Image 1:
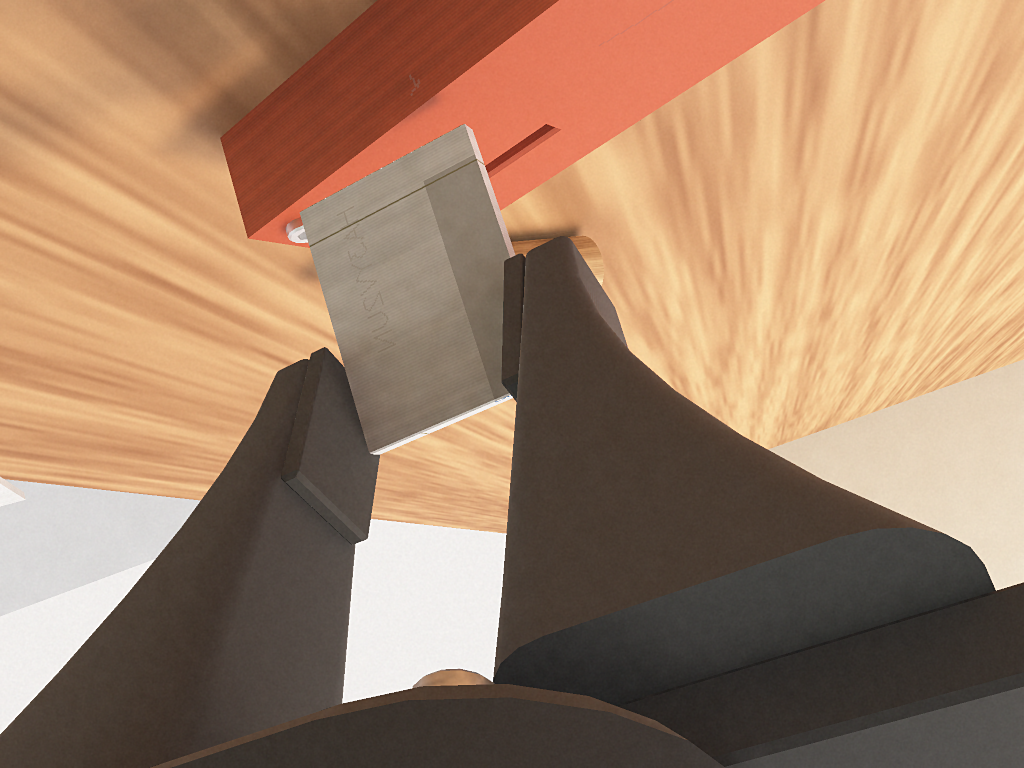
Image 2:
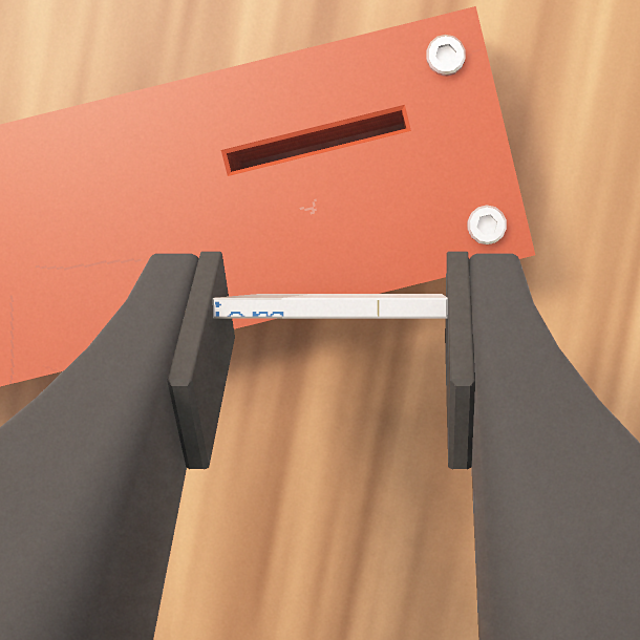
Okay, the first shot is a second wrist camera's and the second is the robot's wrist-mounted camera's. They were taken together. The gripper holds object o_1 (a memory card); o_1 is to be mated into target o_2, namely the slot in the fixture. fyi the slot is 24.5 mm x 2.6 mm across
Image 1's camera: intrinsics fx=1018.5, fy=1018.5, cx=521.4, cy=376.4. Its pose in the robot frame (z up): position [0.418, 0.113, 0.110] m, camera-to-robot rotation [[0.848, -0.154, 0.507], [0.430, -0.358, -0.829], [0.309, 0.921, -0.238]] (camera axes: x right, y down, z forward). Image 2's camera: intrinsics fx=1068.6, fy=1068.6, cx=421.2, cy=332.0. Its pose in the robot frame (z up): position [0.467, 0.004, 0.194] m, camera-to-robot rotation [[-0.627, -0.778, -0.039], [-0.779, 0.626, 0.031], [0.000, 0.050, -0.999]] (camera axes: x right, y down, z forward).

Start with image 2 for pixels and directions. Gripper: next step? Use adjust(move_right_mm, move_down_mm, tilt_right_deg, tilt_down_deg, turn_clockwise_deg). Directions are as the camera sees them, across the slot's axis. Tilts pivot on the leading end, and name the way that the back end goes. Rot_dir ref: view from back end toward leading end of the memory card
adjust(-4.9, -21.6, 0, 0, -14)
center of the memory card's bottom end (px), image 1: [383, 170]
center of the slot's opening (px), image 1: [483, 174]
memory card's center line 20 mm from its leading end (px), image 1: [431, 321]
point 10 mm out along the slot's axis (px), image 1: [505, 238]
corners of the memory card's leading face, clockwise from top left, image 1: [299, 211], [464, 122], [472, 128], [309, 215]
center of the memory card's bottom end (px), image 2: [350, 301]
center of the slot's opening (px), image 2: [316, 140]
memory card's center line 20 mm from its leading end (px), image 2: [339, 305]
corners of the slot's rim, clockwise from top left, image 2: [225, 153], [401, 109], [406, 128], [230, 171]
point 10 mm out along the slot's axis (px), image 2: [308, 130]
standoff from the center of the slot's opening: 4.1 mm
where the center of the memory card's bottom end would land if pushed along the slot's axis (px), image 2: [352, 301]
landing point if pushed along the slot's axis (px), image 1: [374, 141]
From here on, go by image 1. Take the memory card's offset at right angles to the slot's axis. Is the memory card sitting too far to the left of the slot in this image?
Yes
